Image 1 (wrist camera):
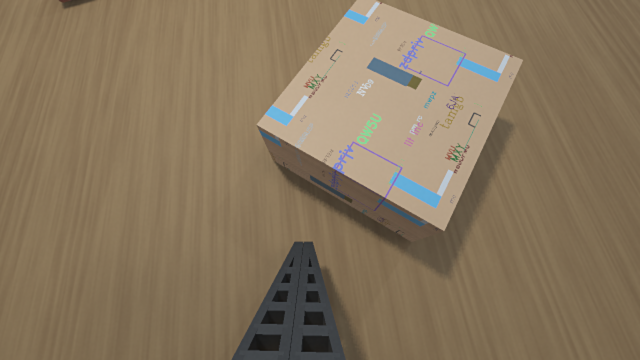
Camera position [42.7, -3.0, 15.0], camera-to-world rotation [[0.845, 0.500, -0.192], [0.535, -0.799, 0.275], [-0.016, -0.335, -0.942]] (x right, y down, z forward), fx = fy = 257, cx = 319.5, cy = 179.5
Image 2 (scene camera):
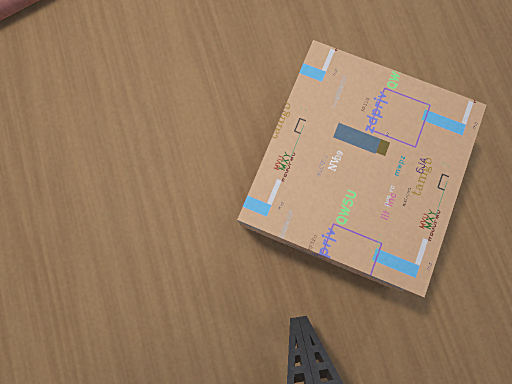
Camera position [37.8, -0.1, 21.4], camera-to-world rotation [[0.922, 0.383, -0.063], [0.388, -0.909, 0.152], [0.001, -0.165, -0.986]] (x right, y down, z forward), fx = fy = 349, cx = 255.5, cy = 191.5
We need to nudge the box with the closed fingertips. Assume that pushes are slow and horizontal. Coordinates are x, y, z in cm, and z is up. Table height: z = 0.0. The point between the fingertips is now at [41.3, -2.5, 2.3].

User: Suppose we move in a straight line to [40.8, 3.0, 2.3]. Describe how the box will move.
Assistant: It slides along with almost no turn.
